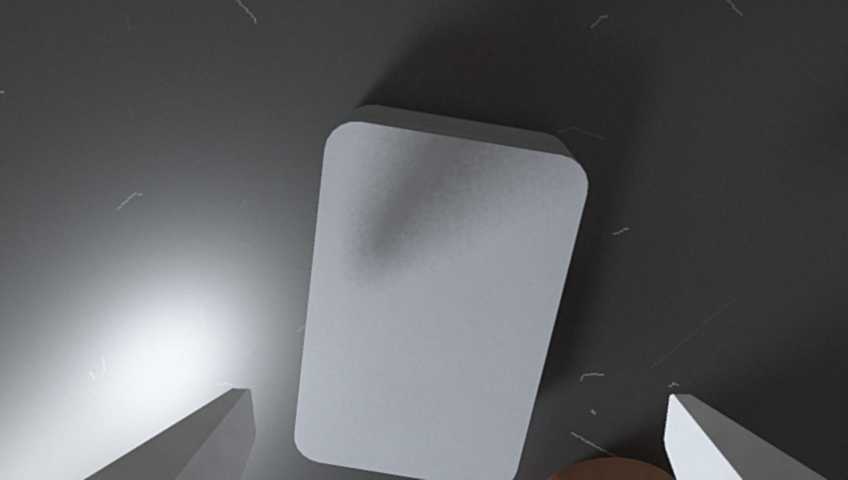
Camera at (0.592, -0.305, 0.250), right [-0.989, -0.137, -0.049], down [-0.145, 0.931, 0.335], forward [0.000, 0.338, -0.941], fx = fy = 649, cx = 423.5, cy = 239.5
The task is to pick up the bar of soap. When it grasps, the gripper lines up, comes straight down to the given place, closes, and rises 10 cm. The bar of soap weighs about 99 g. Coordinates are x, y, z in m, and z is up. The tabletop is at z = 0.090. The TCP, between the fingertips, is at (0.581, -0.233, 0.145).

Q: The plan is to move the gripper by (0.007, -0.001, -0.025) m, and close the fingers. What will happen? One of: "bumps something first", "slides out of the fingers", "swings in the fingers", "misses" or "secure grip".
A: misses

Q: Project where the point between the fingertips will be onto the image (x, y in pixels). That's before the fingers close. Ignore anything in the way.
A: (428, 340)

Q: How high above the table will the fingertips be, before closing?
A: 0.031 m

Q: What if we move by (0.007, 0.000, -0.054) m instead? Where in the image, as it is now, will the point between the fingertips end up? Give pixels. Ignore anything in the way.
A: (432, 291)

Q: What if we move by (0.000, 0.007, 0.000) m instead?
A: (451, 445)

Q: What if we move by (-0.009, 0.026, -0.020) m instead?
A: (479, 465)

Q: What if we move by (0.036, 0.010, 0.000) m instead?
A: (264, 429)
